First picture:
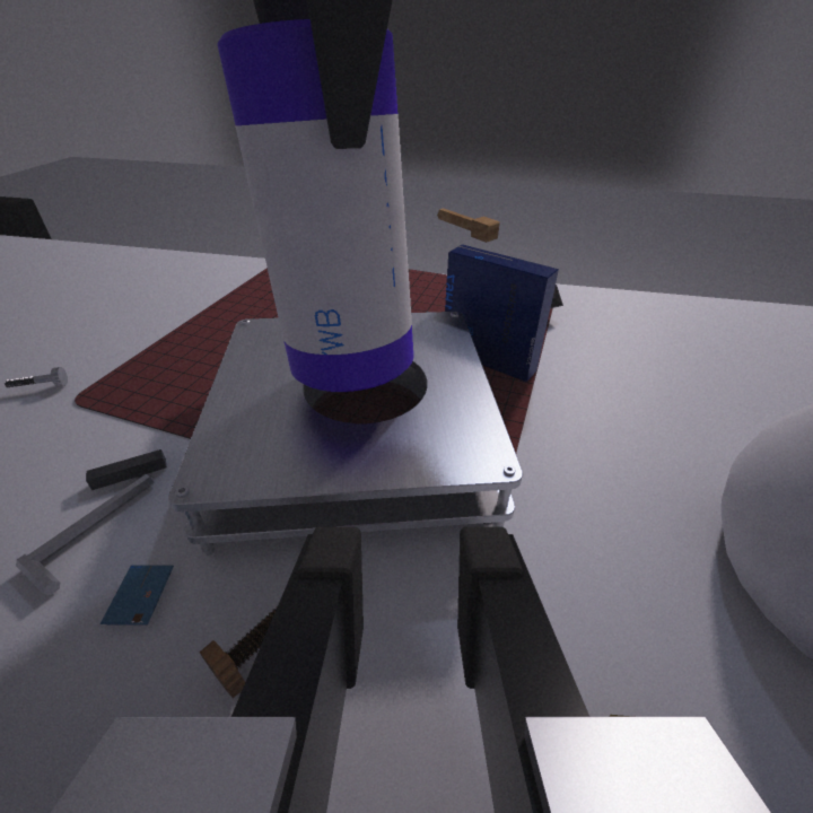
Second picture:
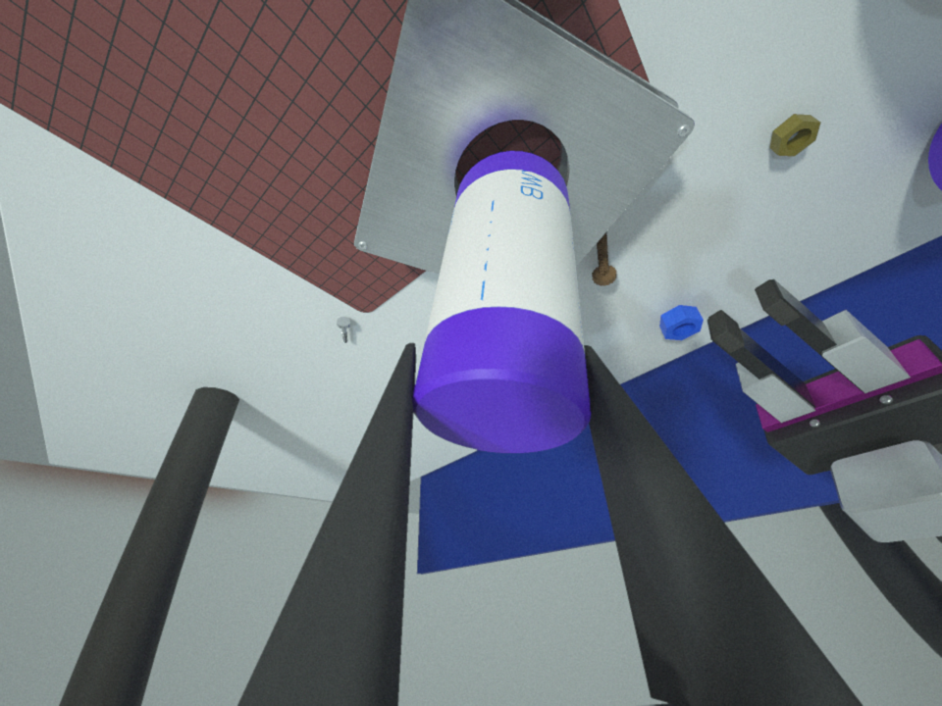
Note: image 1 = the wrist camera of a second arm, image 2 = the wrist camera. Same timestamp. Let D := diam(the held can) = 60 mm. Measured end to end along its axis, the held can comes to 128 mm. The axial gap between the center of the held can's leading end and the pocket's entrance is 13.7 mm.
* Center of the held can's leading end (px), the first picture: (353, 362)
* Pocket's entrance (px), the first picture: (365, 382)
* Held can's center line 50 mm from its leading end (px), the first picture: (338, 259)
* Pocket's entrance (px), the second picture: (511, 182)
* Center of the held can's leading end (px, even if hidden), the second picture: (511, 206)
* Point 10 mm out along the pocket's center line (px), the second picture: (513, 192)
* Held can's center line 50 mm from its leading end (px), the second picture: (507, 268)
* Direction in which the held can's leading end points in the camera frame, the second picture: [0.10, -0.81, 0.58]
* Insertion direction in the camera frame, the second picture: [-0.04, -0.81, 0.58]
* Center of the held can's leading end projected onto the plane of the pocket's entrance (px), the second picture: (508, 192)
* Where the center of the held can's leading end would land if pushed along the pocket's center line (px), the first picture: (354, 385)
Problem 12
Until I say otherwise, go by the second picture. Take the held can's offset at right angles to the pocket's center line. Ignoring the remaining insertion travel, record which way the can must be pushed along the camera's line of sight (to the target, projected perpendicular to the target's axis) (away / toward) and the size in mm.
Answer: Toward, 5.2 mm
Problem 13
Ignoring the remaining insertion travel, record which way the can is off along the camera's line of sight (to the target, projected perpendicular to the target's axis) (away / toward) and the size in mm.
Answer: Away, 5.2 mm
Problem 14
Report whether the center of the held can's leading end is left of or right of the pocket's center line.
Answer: Left
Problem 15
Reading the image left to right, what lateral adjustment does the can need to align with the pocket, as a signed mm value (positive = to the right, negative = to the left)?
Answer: +2.3 mm
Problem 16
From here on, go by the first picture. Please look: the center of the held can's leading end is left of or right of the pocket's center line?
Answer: Left
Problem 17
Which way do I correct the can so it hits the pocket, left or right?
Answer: right
